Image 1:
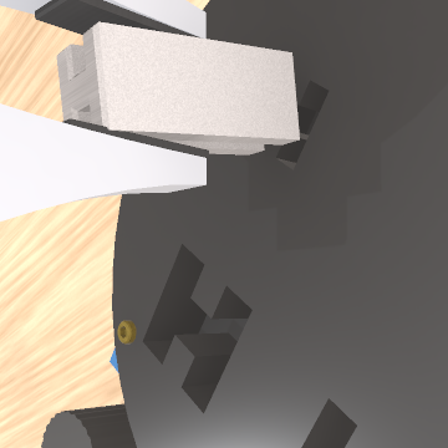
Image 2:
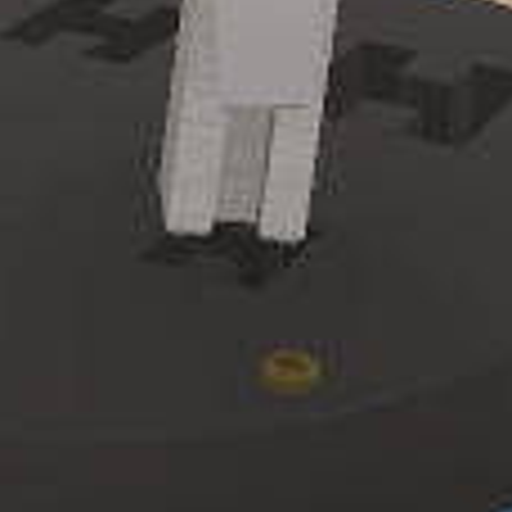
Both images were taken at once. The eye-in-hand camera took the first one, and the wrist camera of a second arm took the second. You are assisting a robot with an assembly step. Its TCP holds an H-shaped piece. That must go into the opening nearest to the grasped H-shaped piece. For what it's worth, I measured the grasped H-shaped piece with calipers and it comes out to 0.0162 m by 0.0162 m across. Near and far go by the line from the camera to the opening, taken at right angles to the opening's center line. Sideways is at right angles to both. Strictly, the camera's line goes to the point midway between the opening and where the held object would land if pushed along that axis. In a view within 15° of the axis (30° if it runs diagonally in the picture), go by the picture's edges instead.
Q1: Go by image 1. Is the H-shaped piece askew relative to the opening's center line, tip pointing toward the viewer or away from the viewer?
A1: Toward
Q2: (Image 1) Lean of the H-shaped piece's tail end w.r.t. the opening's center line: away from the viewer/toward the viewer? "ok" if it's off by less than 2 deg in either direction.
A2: Away
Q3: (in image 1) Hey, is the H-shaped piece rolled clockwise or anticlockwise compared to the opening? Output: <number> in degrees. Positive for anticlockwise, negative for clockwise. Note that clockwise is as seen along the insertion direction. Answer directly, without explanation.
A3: +34
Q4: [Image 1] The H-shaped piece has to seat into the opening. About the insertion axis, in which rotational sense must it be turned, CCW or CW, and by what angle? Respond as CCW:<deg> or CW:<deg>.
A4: CW:34
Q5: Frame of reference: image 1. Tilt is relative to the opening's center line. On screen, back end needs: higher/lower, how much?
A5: Higher, 9°
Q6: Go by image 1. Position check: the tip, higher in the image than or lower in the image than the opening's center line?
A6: Higher
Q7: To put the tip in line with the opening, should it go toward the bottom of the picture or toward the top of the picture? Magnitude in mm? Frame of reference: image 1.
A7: Down, 0.8 mm
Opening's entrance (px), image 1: [284, 114]
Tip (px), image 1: [272, 106]
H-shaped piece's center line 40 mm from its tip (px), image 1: [78, 89]
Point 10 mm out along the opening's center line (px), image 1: [249, 103]
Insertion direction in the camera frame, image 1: [0.69, 0.01, 0.73]
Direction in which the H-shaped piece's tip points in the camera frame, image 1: [0.78, -0.11, 0.62]
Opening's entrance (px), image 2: [231, 244]
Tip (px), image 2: [228, 215]
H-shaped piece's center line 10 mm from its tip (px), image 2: [239, 135]
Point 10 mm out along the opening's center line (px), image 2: [232, 167]
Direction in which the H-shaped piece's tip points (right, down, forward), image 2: [-0.14, 0.98, 0.12]
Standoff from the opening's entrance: 4.1 mm
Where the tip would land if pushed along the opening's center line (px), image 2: [228, 246]
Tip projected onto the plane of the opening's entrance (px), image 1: [286, 111]
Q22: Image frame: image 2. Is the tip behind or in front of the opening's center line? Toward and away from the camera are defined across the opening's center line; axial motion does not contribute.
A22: In front
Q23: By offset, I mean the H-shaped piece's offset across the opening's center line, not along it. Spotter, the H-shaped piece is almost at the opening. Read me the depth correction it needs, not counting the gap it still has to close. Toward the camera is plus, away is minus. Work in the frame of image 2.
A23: -0.7 mm
